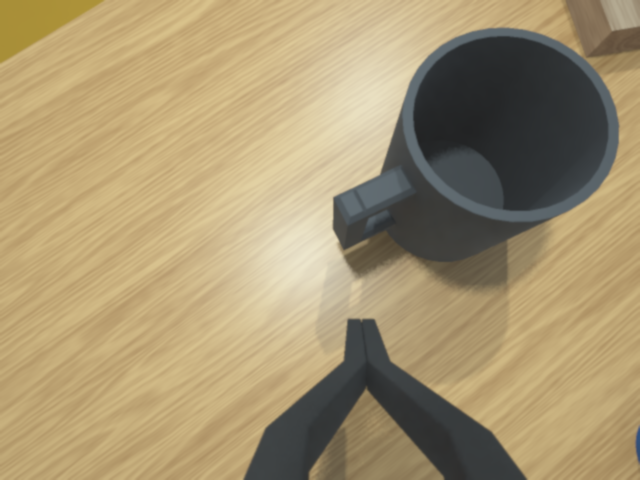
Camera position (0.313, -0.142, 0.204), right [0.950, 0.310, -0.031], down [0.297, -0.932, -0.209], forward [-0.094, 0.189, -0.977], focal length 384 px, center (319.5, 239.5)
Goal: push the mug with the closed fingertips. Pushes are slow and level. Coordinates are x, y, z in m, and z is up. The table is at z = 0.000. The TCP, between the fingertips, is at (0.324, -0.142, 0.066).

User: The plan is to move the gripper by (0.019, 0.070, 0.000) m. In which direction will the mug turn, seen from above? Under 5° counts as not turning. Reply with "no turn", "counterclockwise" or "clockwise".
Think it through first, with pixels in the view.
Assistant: The push goes from (360, 332) to (464, 166).
In the view, it goes mostly up.
The center of mass is at (450, 178). Projected to the push's height, it's at (474, 149).
The push's line passes through the center of mass.
Pushing up, through the center of mass, slides it with almost no turn.
Answer: no turn

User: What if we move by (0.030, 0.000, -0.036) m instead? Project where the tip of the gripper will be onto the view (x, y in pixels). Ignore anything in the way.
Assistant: (421, 352)

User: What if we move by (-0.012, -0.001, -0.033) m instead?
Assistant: (328, 324)

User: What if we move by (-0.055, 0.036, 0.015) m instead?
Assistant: (240, 180)

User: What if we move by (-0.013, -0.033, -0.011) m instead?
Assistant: (298, 408)

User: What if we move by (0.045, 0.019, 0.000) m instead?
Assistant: (502, 320)

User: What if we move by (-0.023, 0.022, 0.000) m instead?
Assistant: (317, 254)
